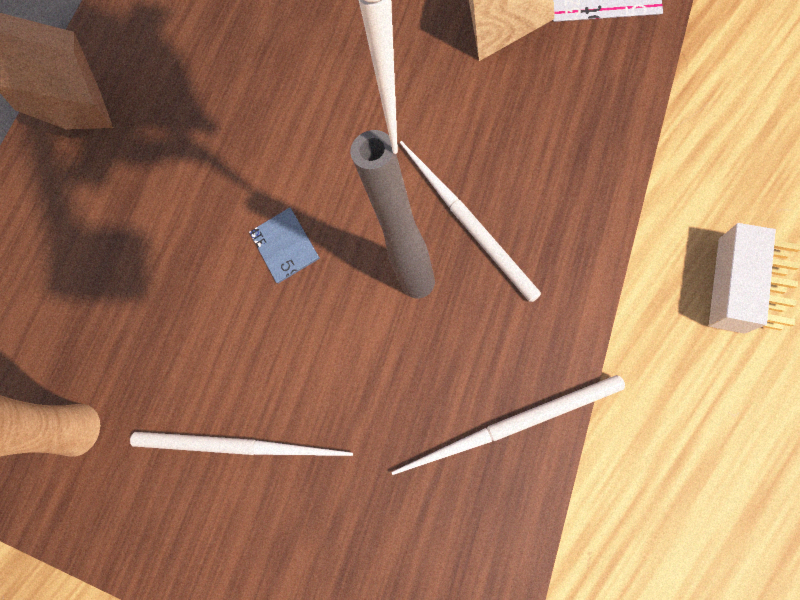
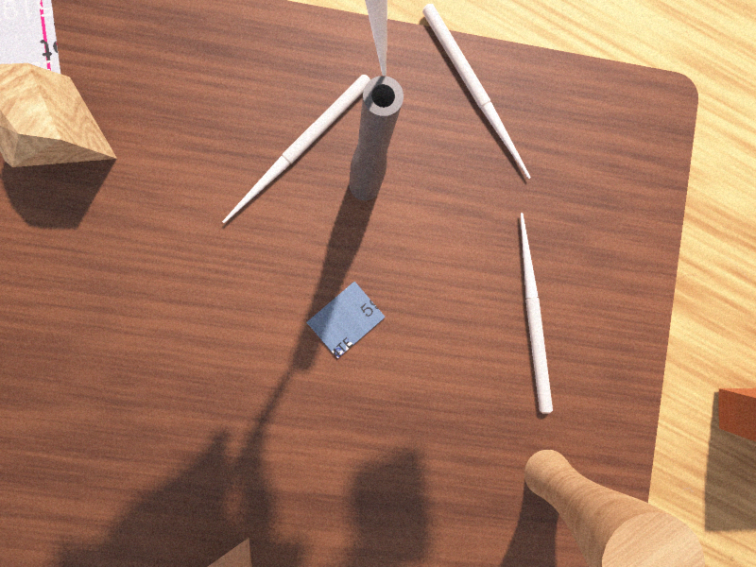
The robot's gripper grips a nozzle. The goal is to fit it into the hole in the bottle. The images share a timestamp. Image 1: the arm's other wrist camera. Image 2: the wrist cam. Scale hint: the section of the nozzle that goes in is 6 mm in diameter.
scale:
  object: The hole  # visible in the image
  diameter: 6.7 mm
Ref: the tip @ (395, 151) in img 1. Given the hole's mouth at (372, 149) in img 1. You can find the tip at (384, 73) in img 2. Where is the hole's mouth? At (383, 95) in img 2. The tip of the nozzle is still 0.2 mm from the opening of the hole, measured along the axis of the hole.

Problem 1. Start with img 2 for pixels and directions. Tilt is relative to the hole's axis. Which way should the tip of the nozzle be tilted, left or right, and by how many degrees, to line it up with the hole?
Left, 8 degrees
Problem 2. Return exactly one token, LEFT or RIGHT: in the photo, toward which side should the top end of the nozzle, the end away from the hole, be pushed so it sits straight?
RIGHT
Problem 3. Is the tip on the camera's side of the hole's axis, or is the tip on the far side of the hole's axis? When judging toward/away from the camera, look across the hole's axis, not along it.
far side
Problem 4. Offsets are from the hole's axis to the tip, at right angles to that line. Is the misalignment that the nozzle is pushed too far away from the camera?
Yes
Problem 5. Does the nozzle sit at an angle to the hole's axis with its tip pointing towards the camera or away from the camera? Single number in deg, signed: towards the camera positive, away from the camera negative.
0
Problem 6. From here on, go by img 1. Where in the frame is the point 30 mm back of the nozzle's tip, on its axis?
(382, 57)
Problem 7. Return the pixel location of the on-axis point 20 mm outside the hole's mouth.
(355, 101)
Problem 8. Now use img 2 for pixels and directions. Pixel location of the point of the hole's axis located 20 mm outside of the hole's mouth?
(390, 63)
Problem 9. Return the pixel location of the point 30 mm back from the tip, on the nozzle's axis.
(377, 9)
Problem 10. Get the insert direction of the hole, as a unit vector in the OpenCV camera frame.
[-0.07, 0.03, 1.00]
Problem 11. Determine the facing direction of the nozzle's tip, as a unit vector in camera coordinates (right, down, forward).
[0.07, 0.06, 1.00]
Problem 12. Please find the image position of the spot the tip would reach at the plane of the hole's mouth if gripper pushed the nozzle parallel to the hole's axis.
(384, 74)
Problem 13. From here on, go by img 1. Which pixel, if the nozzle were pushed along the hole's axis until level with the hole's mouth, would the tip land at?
(395, 152)
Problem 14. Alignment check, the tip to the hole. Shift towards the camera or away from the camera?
away
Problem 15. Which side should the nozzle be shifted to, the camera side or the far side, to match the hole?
The far side, 2.9 mm.
